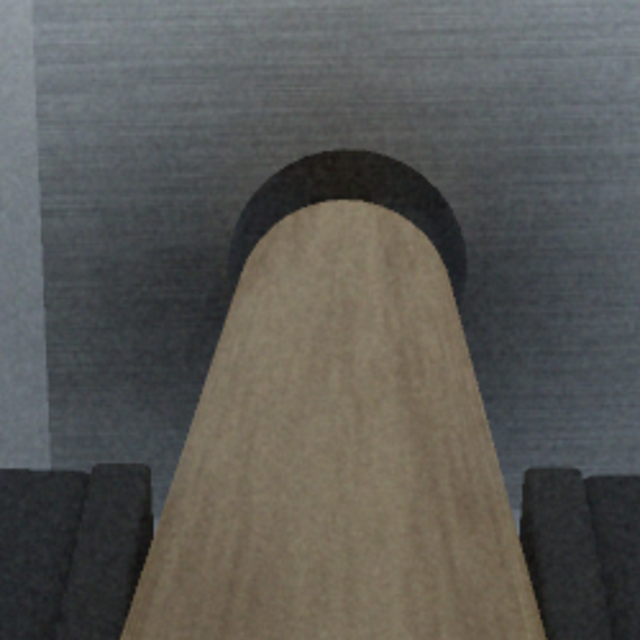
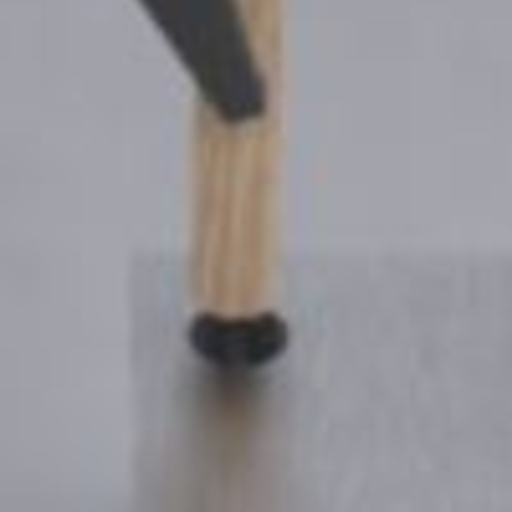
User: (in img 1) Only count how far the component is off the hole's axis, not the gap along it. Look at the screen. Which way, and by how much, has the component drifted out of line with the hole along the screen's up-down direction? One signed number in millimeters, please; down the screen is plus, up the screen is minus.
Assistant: +1 mm

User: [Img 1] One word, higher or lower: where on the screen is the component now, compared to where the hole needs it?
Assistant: lower
